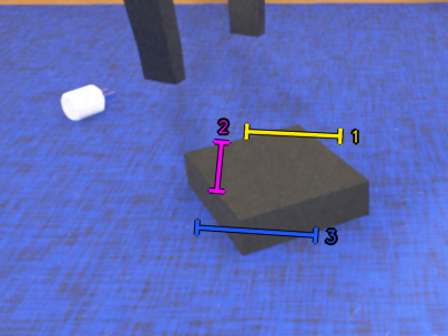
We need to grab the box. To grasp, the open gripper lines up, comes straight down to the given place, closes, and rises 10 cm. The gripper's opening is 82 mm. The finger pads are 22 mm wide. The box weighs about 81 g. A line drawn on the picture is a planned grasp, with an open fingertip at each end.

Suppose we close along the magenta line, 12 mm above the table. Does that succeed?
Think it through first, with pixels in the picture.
Open fingertips: (221, 142) and (216, 191)
Way in: a finger hits the box at (230, 172).
Answer: No.
